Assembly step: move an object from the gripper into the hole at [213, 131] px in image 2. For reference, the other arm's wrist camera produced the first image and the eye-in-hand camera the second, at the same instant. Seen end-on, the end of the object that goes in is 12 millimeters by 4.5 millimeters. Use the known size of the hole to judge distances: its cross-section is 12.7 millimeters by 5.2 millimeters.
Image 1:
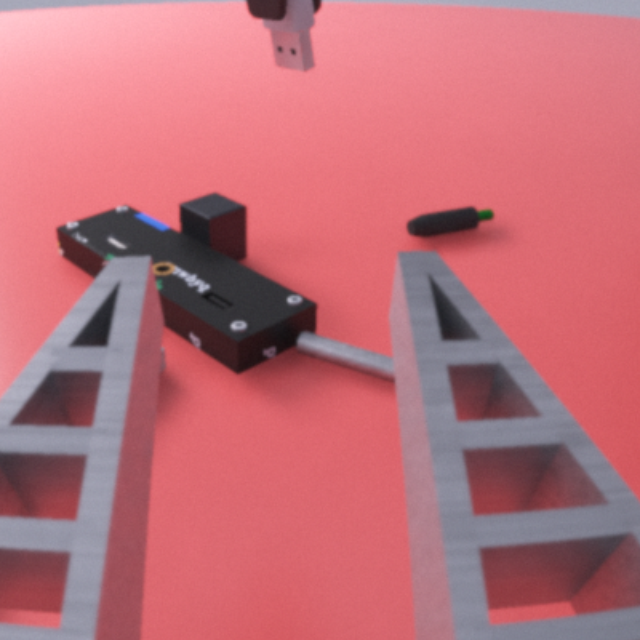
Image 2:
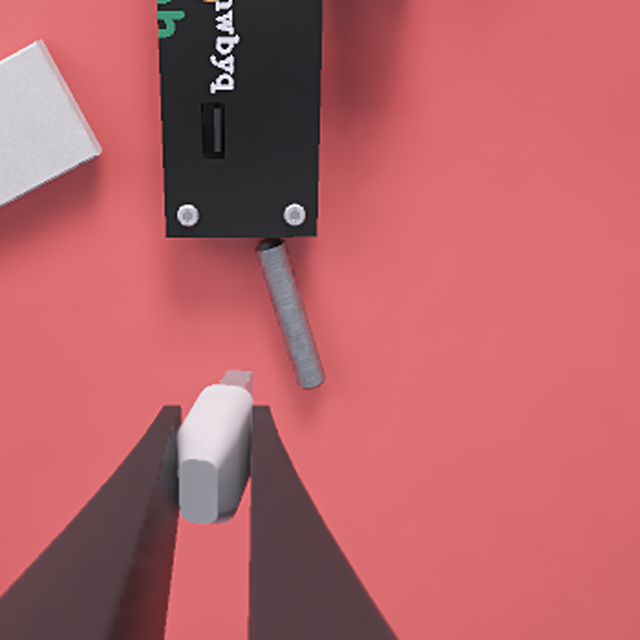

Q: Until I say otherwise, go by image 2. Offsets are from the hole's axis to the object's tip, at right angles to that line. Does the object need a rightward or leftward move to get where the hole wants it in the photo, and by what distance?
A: Leftward, 5 mm
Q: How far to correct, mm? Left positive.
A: 5 mm
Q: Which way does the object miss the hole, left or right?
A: right
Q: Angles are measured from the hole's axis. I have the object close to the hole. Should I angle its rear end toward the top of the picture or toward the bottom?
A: Bottom
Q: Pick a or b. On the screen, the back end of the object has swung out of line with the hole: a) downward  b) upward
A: b
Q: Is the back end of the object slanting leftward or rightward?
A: It slants leftward.
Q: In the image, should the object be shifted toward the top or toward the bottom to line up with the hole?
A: Toward the top
